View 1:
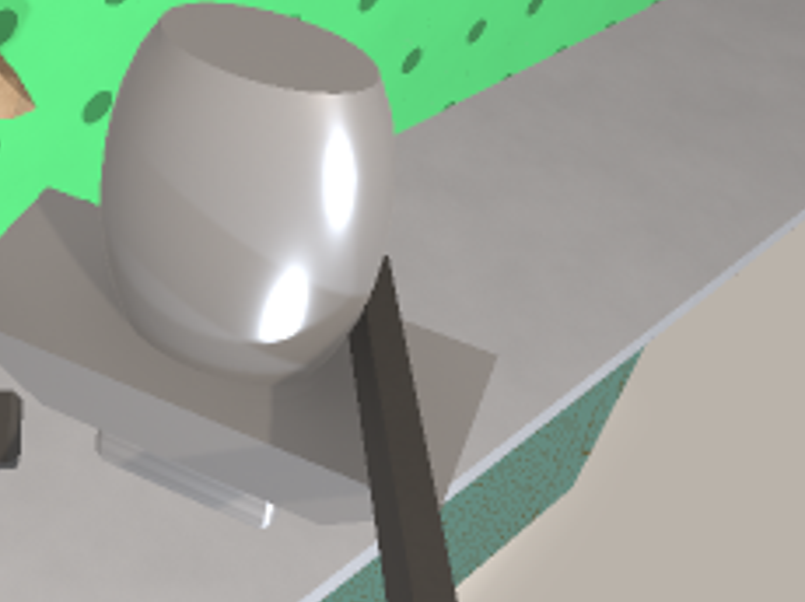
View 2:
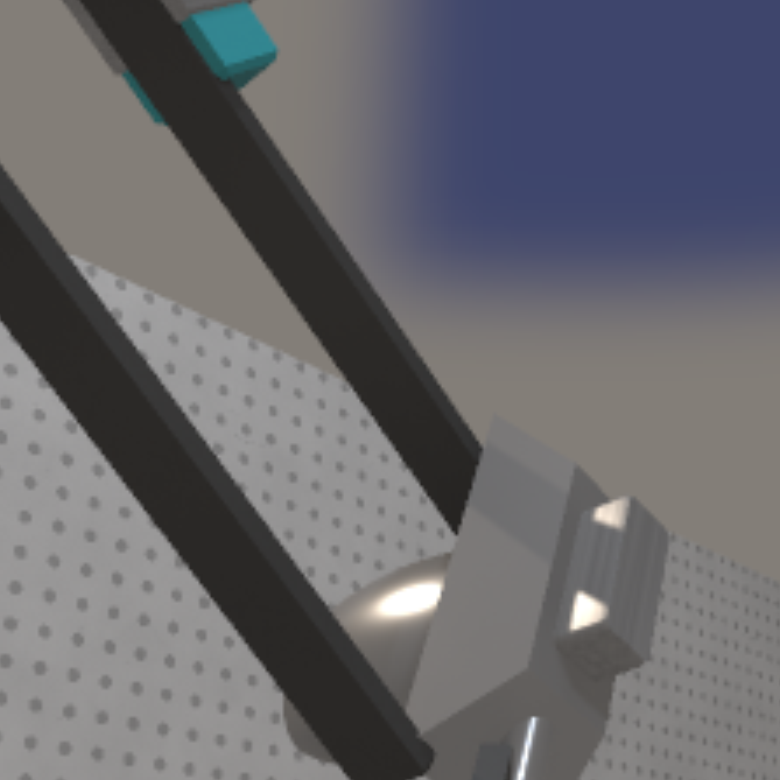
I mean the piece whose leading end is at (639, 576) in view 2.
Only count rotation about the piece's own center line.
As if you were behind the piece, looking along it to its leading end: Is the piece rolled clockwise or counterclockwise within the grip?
clockwise

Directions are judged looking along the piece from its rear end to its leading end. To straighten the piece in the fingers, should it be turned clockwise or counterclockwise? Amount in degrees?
counterclockwise, 22.6°
